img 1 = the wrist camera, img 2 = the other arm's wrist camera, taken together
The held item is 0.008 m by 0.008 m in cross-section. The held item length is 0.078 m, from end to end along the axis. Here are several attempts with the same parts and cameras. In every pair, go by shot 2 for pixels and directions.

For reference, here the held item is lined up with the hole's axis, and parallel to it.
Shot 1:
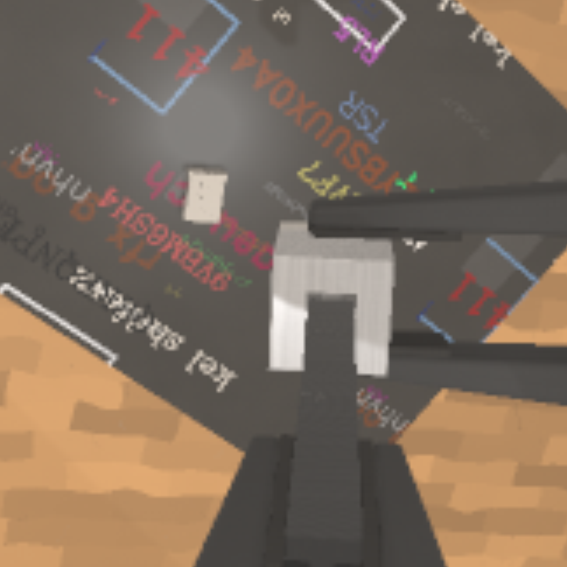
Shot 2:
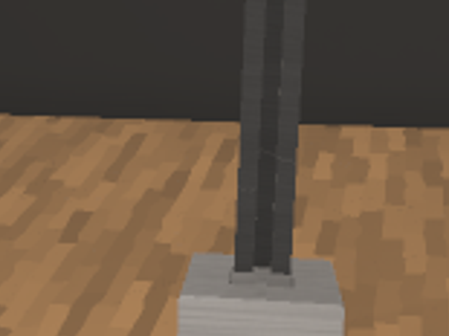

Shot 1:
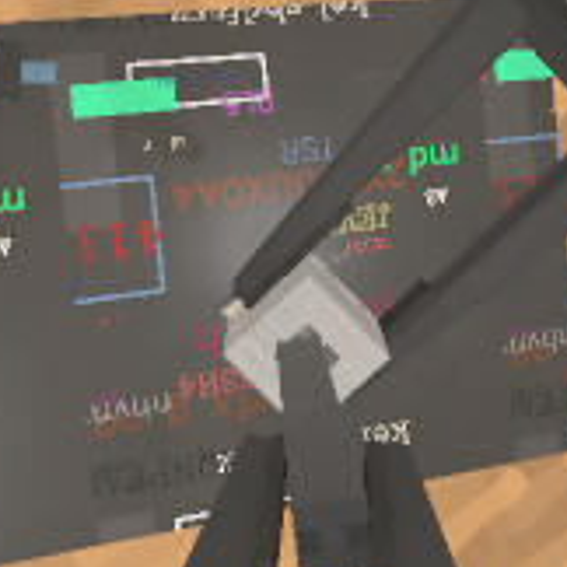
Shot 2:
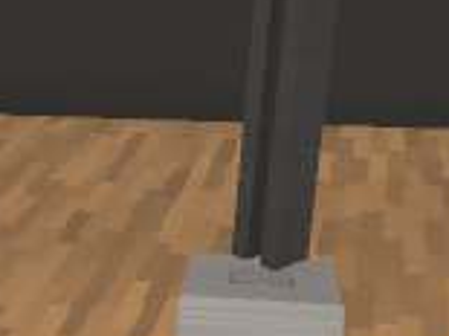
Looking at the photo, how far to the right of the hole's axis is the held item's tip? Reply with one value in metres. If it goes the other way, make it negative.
+0.0010
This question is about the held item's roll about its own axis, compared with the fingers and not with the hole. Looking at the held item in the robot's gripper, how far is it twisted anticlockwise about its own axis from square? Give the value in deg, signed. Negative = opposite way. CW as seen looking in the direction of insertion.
+10
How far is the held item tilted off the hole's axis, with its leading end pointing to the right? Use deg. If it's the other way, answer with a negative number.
-3
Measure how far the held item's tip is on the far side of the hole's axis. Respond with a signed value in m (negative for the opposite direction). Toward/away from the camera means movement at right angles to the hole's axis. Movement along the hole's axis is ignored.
+0.0008

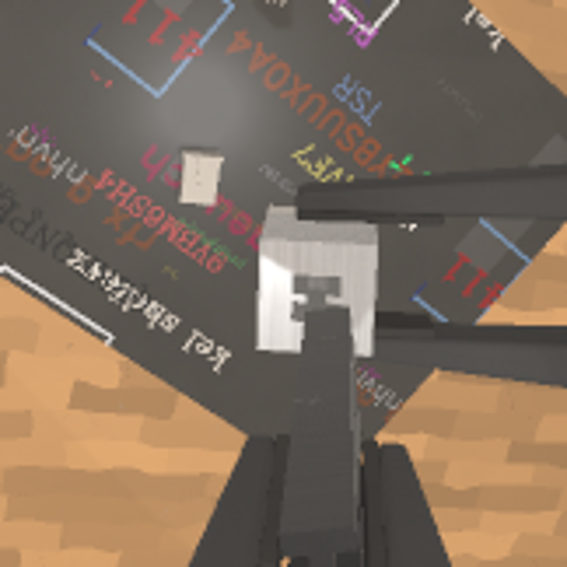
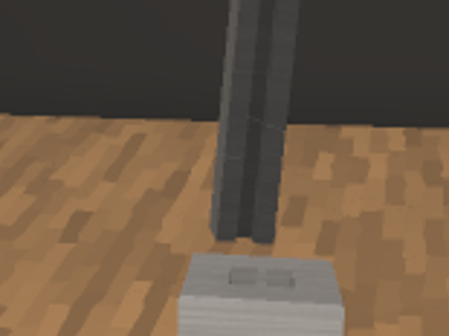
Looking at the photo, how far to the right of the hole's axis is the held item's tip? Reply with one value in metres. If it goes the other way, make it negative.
-0.0033
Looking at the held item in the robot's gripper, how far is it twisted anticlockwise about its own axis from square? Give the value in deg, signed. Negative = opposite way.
+11
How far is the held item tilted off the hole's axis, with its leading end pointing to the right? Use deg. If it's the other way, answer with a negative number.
-3
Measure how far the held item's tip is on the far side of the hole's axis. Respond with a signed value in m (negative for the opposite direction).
-0.0028

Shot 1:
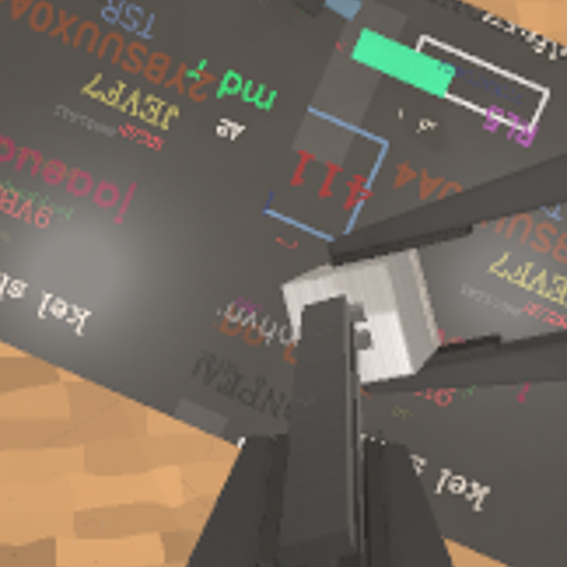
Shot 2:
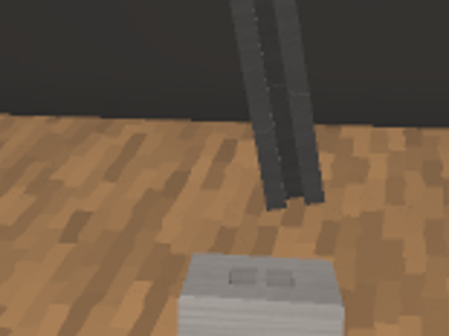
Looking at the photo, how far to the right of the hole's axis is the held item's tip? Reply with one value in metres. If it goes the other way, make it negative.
+0.0040
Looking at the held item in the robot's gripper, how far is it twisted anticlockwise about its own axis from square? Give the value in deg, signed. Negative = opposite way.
+20
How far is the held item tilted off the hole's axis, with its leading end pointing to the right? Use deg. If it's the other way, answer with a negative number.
+11
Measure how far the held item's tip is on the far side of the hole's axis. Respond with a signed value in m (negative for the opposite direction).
-0.0018

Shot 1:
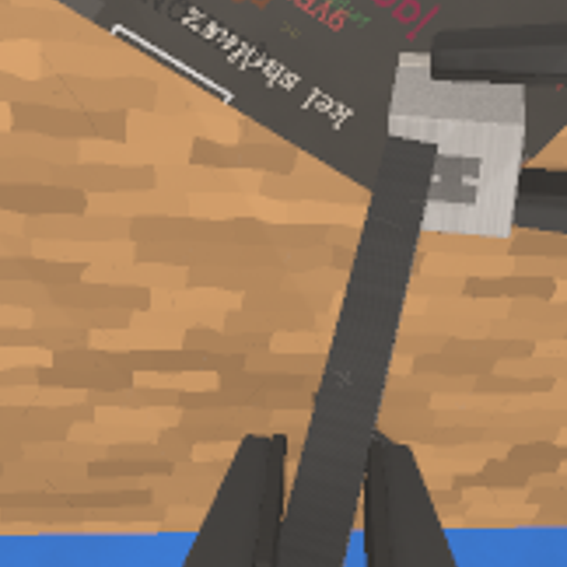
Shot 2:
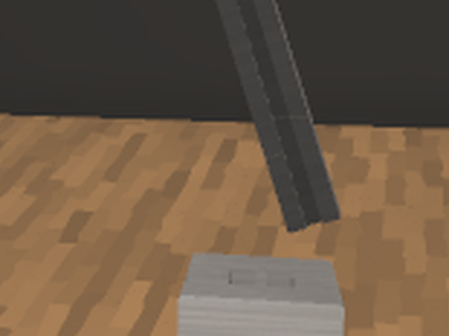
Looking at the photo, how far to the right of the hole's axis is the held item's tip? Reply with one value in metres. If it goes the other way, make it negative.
+0.0074
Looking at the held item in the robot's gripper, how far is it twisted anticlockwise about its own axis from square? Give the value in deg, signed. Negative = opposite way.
0
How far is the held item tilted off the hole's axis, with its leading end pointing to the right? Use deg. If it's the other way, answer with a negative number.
+20
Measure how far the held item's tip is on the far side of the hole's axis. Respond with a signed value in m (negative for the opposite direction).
+0.0070
